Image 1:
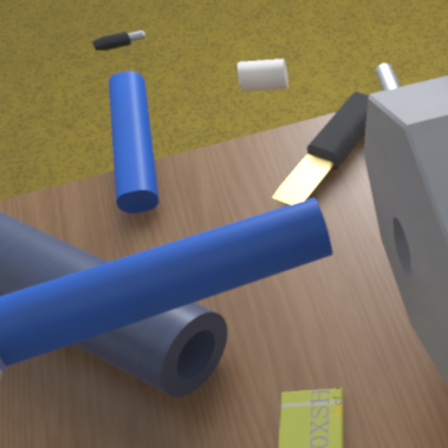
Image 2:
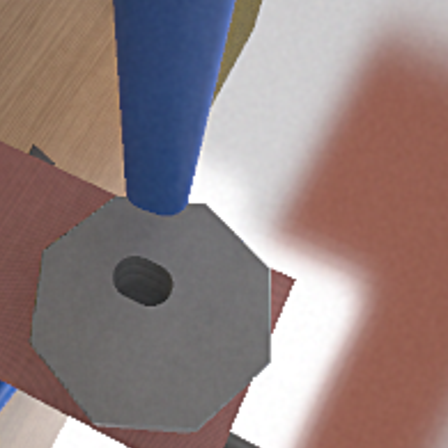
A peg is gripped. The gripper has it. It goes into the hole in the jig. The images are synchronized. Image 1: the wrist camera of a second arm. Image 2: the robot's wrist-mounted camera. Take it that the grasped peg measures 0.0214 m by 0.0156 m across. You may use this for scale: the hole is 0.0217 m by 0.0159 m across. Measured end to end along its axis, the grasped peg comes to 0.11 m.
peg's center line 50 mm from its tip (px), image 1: (172, 276)
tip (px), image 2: (157, 191)
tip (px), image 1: (323, 227)

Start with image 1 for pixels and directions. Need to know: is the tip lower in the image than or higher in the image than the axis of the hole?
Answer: higher

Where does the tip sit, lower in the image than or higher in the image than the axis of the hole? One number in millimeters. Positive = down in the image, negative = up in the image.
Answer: -13.4
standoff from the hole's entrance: 19.8 mm
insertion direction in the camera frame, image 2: [-0.02, 0.31, 0.95]
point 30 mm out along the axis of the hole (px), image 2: (145, 248)
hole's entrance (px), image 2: (142, 280)
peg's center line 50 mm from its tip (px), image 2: (164, 99)
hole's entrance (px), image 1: (402, 248)

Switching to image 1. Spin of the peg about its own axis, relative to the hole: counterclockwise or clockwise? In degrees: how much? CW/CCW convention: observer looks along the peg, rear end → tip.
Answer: counterclockwise, 6°

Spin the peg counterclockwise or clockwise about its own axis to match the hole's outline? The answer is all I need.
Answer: clockwise

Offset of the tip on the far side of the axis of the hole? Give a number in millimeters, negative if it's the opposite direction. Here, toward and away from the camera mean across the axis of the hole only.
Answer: 20.9

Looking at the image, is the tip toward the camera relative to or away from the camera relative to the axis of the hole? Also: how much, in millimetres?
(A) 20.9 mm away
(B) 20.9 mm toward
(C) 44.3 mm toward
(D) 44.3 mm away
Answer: A
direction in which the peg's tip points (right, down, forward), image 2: [0.00, 0.25, 0.97]
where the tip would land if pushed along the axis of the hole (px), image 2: (154, 217)

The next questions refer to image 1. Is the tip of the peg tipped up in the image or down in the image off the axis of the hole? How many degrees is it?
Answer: up, 3°
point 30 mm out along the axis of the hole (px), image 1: (307, 275)

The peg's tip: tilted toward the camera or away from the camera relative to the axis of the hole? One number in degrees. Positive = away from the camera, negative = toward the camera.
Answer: 3
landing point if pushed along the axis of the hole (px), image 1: (379, 211)
